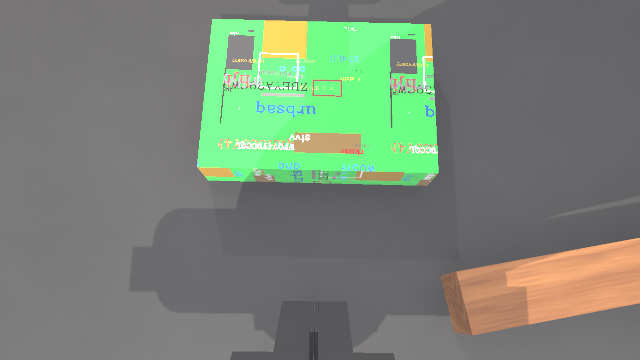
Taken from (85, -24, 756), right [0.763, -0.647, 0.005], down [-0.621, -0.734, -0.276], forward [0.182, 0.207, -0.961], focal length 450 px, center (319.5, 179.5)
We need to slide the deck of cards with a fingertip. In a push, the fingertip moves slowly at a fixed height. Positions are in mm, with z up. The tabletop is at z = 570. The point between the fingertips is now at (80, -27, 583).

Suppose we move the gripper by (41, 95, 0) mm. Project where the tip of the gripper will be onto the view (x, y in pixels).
(244, 80)

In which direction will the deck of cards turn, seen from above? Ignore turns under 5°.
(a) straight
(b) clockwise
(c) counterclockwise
b
